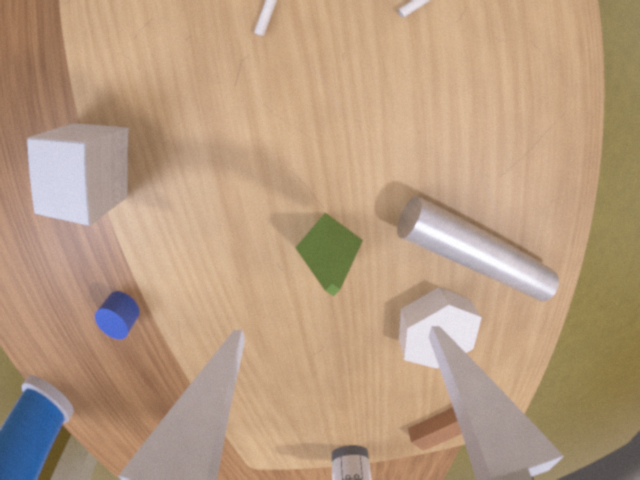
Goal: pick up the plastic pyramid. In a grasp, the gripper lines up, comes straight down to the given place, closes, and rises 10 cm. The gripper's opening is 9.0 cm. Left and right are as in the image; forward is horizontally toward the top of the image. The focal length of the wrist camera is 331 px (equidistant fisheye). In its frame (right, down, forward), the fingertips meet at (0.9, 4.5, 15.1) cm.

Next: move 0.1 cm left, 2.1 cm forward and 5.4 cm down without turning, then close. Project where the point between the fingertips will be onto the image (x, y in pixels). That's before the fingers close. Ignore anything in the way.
(331, 243)

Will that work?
No.

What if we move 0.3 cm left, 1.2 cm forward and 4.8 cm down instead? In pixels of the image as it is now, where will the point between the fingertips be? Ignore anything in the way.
(329, 262)

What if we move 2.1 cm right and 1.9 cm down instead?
(376, 309)

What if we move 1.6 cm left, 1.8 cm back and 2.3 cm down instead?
(306, 331)

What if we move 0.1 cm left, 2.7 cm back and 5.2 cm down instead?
(330, 310)

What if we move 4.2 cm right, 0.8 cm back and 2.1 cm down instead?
(412, 318)

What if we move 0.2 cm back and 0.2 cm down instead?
(338, 335)

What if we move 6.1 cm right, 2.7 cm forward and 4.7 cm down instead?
(440, 239)

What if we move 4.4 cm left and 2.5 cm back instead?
(251, 369)
